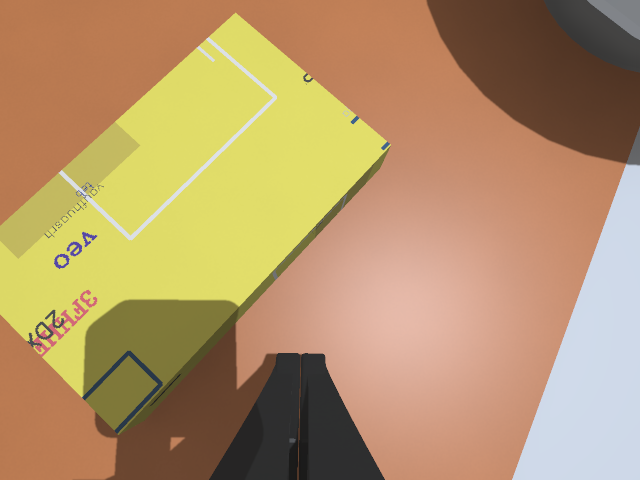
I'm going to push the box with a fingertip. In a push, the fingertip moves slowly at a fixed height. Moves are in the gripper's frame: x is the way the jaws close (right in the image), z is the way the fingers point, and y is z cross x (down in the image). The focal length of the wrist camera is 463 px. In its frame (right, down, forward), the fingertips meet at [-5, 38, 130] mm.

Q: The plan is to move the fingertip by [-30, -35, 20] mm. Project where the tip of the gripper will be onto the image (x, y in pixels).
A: [202, 232]

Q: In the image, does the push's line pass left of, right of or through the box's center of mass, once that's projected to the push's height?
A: Through it

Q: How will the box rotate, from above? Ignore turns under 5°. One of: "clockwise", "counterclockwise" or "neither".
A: neither
